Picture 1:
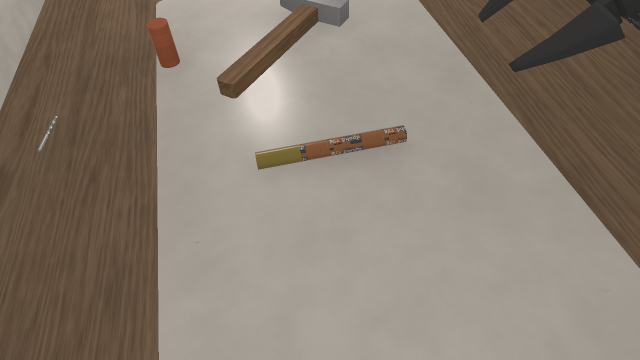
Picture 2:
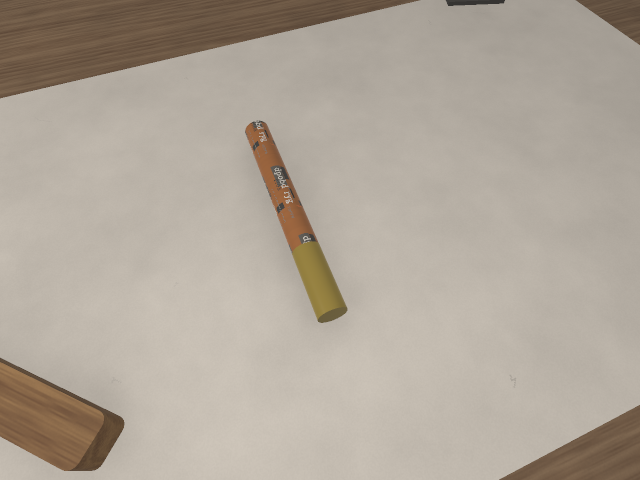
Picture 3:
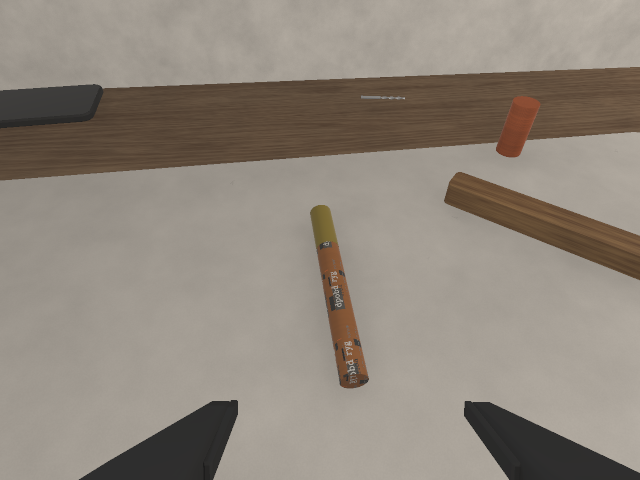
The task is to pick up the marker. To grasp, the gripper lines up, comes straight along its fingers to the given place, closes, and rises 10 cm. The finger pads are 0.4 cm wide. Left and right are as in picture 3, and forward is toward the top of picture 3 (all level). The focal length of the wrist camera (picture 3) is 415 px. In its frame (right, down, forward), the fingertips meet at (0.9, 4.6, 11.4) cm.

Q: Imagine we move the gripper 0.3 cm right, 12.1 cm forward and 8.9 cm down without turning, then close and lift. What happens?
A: It slips out as the fingers close.
